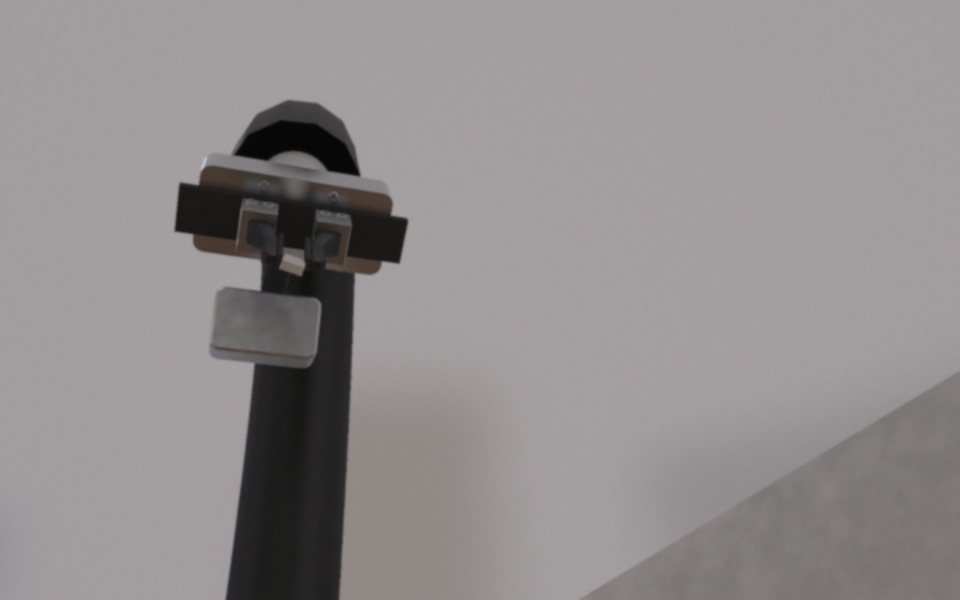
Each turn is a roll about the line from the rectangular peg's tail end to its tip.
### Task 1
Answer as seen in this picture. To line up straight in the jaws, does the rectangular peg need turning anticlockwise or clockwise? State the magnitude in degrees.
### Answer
11° anticlockwise

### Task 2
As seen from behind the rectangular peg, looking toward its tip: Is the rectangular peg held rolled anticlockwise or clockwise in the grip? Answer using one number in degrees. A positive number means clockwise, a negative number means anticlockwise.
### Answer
-11

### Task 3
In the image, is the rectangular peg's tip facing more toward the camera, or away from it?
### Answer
toward

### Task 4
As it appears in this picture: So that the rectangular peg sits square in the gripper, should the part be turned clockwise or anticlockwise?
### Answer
anticlockwise

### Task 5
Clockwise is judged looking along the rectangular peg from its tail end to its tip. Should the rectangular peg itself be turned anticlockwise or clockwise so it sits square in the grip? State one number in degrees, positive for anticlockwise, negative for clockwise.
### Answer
-11
